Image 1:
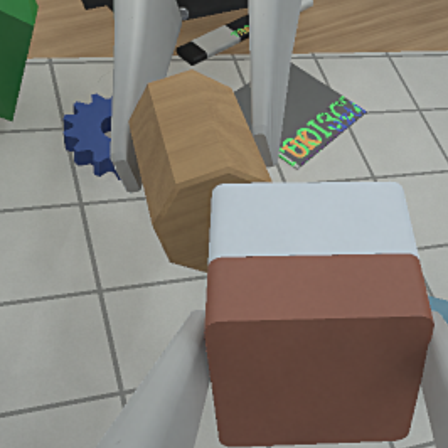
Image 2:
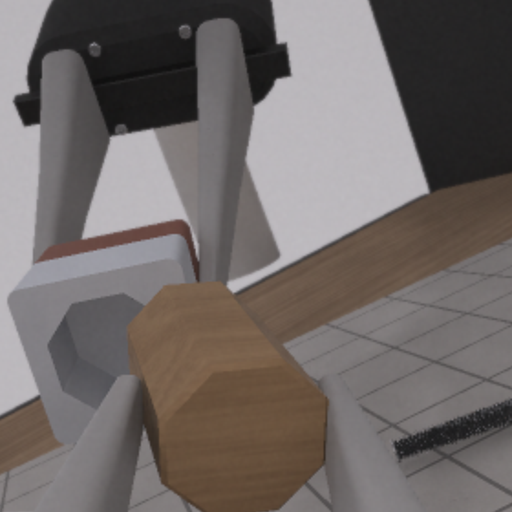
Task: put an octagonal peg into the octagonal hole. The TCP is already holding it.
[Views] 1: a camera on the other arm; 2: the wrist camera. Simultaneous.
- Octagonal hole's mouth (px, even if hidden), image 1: (307, 254)
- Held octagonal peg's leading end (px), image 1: (221, 226)
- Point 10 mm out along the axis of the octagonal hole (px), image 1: (304, 226)
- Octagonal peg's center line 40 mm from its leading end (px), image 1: (191, 137)
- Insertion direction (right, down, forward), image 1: [0.07, 0.75, -0.66]
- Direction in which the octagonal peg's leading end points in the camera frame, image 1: [0.30, 0.71, -0.64]
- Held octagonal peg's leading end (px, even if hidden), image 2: (193, 345)
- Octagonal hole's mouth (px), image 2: (115, 356)
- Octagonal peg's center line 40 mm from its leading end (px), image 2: (236, 423)
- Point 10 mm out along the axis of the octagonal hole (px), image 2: (109, 374)
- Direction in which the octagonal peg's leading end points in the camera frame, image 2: [-0.24, -0.39, 0.89]
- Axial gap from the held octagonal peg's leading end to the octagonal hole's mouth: 7.9 mm
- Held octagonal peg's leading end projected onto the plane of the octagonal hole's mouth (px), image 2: (195, 332)
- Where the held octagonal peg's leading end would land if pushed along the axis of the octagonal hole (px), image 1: (220, 249)
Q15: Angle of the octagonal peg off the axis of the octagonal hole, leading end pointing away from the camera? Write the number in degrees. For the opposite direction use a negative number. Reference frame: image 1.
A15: -2
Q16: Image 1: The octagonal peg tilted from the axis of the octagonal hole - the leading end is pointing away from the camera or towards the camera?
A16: Towards
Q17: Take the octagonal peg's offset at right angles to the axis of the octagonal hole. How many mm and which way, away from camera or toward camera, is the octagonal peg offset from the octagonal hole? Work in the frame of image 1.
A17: 1.8 mm toward the camera.
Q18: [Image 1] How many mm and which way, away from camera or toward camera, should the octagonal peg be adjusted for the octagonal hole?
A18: 1.8 mm away from the camera.
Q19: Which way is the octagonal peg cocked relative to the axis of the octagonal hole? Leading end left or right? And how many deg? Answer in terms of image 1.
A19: Right, 13 degrees
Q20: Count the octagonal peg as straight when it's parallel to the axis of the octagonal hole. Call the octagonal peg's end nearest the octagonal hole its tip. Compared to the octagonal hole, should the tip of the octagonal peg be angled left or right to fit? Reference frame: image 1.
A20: Left.
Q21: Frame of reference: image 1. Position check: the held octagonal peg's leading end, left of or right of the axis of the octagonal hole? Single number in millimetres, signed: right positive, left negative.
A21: -20.0
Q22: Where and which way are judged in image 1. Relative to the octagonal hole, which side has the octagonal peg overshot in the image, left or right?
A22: Left
